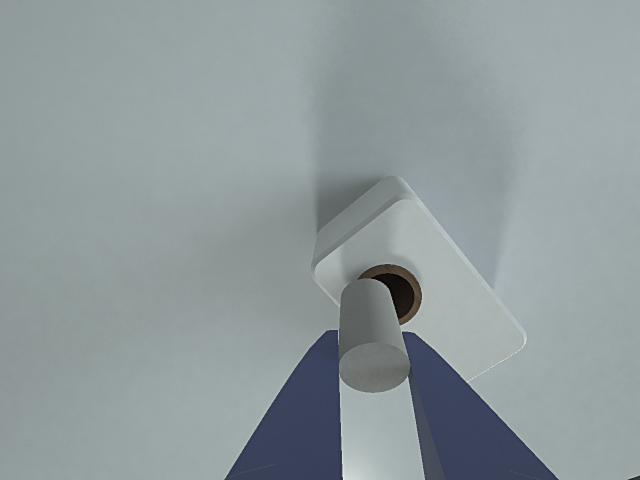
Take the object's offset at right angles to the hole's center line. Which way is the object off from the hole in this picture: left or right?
left
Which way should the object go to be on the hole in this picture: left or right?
right
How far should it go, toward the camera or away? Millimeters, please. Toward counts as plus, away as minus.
-3.5 mm
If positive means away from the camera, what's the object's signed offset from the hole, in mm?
-3.5 mm
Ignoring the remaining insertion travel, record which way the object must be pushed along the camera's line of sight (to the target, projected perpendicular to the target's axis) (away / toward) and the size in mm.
Away, 3.5 mm
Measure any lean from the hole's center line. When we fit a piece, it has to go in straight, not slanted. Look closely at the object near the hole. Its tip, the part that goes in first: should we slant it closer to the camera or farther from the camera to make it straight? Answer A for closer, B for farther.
B
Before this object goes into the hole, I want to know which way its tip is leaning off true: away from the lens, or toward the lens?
Toward the lens
